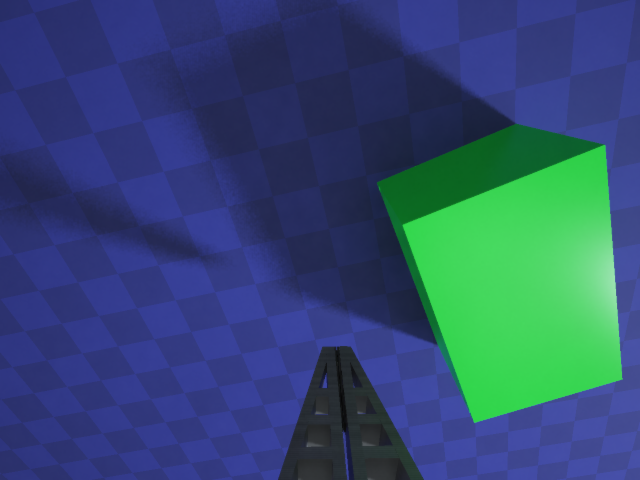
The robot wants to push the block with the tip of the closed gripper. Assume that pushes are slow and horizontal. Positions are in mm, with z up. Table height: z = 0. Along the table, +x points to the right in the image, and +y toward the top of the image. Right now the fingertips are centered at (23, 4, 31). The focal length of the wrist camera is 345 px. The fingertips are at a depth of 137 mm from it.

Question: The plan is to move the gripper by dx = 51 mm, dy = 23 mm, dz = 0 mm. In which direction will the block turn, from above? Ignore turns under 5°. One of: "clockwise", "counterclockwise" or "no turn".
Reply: no turn
